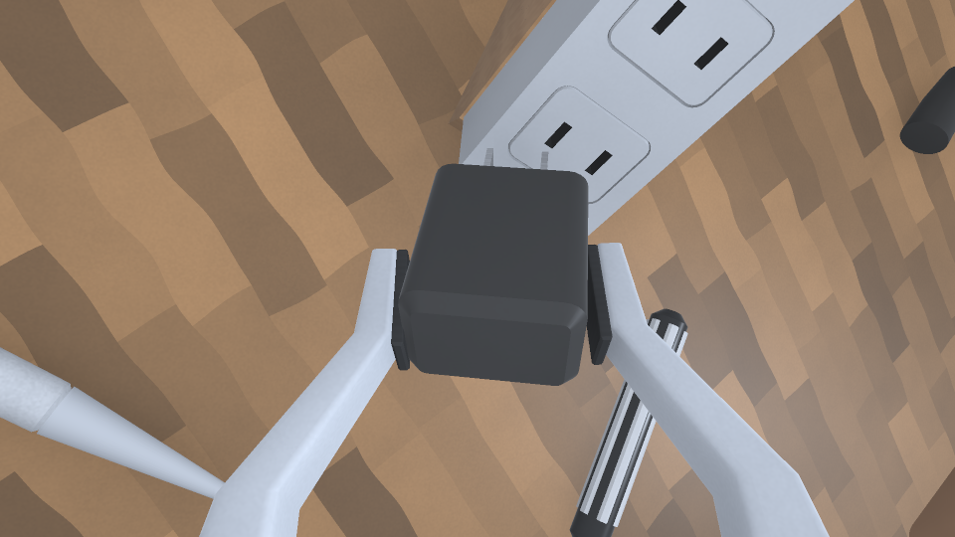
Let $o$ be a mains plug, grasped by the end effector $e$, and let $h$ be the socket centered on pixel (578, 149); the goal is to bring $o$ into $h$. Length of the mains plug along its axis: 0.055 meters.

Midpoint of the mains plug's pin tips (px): (517, 160)
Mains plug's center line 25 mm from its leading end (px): (507, 231)
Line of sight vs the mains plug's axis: 36 degrees
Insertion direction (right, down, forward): [0.03, -0.68, 0.73]
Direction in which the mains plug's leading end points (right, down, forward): [0.12, -0.71, 0.70]
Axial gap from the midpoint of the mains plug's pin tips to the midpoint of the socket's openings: 3.1 mm
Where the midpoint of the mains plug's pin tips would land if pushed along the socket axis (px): (517, 152)
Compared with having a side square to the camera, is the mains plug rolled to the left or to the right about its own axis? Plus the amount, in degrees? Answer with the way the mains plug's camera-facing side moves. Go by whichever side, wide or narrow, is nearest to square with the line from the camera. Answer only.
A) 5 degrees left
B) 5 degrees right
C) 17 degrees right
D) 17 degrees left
A
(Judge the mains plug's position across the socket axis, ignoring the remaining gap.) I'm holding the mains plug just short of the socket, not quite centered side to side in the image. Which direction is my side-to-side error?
Leftward.
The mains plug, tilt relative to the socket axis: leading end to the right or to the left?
Right
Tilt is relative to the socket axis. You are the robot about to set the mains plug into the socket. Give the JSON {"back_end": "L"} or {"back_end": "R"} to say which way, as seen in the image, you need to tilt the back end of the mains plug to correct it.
{"back_end": "R"}
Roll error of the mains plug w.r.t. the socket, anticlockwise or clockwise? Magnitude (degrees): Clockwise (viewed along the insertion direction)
Anticlockwise, 36 degrees
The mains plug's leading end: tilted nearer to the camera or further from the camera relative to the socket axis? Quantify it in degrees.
Nearer, 1 degree
